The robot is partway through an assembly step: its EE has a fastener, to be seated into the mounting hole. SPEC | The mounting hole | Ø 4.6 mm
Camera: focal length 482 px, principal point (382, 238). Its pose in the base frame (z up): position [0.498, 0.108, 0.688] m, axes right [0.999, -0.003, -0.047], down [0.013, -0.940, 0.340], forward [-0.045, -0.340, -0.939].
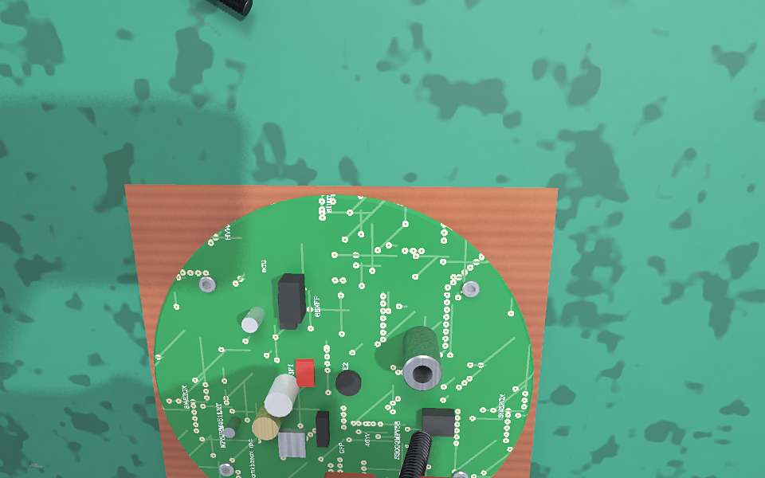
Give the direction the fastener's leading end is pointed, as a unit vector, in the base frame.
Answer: [0.21, -0.08, -0.98]
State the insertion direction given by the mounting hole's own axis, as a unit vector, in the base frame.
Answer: [0.00, -0.07, -1.00]
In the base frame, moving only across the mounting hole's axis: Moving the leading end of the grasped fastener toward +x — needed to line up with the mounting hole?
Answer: Yes
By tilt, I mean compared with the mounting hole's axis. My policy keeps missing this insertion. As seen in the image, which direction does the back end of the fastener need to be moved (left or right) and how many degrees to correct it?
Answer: Right, 11.8 degrees
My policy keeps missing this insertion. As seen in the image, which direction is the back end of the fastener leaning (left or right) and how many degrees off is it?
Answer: Left, 11.8 degrees
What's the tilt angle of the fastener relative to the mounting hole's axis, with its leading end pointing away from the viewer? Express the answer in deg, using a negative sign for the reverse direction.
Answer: 1.2
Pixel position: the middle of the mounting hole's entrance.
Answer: (422, 374)
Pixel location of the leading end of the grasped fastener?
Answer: (421, 439)
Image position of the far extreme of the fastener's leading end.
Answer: (422, 448)
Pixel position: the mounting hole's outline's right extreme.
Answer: (432, 374)
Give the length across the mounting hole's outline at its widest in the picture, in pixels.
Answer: 20 px
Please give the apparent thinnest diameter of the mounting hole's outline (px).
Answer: 18 px
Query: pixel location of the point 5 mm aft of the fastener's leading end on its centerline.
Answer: (416, 457)
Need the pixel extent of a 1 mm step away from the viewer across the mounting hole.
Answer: 3.9
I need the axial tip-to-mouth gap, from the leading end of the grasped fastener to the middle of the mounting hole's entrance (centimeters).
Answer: 2.25 cm
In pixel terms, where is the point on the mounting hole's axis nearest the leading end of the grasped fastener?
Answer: (426, 440)
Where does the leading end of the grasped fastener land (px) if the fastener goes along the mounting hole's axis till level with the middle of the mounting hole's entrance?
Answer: (418, 373)
